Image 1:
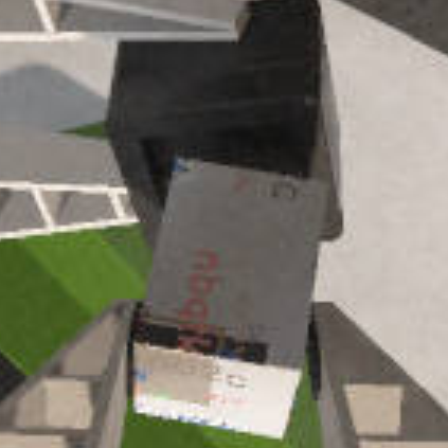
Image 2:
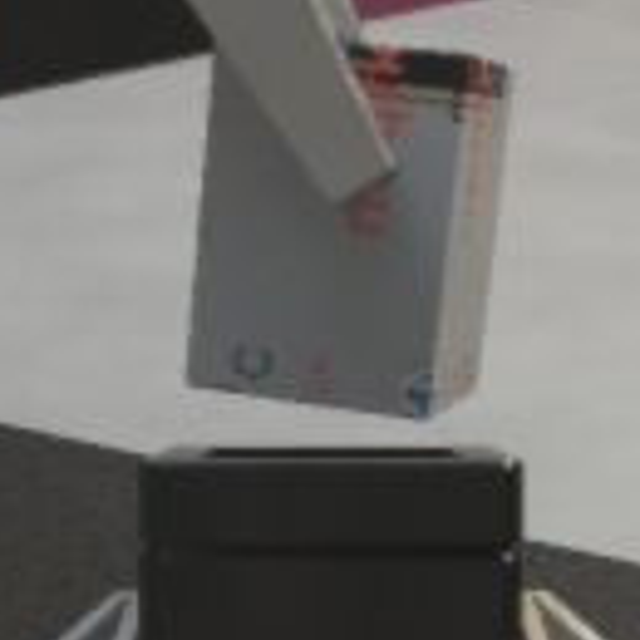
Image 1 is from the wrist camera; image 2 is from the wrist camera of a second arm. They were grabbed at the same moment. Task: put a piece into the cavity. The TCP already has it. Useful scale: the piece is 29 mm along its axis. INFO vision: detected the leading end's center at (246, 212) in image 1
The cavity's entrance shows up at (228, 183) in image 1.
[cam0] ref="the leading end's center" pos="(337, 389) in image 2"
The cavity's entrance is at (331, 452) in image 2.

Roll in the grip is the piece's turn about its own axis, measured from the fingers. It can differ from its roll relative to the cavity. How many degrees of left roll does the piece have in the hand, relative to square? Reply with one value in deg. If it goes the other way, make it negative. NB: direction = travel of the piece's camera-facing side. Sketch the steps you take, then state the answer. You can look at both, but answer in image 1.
Across its leading end, its midline runs from (174, 199) to (319, 224)
Square in the fingers, that would run from (174, 202) to (319, 221)
So it's rolled about 3° right
Answer: -3
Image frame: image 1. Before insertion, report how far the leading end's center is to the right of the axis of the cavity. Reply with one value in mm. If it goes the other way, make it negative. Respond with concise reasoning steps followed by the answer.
Leading end at (246, 212), cavity at (228, 183)
Gap along the axis ≈ 5.5 mm
Pushed straight in, it lands at (247, 184)
Its miss has a component of 19.6 px right
Scale that way ≈ 6.75 px/mm
Offset = 19.6 / 6.75 = 2.9 mm
Answer: 2.9
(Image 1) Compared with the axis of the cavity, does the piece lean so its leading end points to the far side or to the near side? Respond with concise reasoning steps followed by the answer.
Leading end at (246, 212)
20 mm back along its center line: (224, 331)
If it were straight, that would be at (241, 322)
The difference has a component of 11.5 px to the far side
At about 4.41 px/mm, that's 11.5 / 4.41 = 2.6 mm
Its tail end leans asin(2.6 / 20) = 7° that way, so its leading end points to the near side
Answer: Near side
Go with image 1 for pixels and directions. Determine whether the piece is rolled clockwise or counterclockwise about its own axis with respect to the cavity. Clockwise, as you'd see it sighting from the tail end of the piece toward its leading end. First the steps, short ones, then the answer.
Across its leading end, its midline runs from (174, 199) to (319, 224)
Matched to the cavity, that would run from (176, 210) to (319, 213)
So it's rolled about 15° clockwise
Answer: Clockwise
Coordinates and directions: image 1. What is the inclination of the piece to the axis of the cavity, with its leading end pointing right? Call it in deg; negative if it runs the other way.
7
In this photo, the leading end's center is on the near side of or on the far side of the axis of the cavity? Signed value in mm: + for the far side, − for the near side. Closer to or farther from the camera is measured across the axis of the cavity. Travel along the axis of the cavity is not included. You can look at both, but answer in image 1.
-0.1
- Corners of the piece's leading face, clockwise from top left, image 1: (176, 156), (329, 181), (309, 262), (173, 239)
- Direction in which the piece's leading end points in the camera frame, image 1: [0.18, -0.83, 0.53]
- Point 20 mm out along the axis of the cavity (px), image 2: (331, 222)
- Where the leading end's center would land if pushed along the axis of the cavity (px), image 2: (337, 451)
